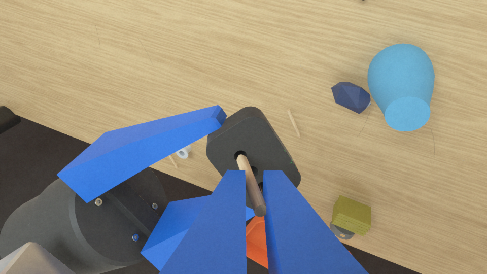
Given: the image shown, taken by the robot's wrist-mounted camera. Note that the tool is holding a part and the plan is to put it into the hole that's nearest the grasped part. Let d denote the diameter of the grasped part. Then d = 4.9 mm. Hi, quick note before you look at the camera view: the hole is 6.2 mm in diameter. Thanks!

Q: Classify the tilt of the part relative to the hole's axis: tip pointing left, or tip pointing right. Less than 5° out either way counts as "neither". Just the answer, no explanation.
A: left

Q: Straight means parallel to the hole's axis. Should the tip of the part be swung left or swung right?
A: It should be swung right.

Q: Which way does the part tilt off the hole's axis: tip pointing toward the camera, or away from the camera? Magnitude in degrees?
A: 1.1° toward

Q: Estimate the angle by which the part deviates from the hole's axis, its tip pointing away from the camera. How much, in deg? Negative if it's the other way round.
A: -1.1

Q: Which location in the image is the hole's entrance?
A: (240, 156)

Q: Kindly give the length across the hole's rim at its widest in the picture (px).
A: 13

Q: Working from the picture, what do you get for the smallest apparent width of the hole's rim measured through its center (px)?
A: 12

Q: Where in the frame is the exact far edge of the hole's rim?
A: (241, 162)

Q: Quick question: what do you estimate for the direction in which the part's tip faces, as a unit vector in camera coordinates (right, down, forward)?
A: [-0.18, -0.38, 0.91]

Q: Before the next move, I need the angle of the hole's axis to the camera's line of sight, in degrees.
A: 26.8

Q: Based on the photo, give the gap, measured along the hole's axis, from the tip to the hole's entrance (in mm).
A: 0.5

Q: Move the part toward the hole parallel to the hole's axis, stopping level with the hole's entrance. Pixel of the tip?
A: (240, 156)

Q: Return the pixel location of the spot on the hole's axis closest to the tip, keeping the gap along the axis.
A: (240, 156)

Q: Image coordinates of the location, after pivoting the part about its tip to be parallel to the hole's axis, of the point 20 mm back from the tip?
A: (243, 179)
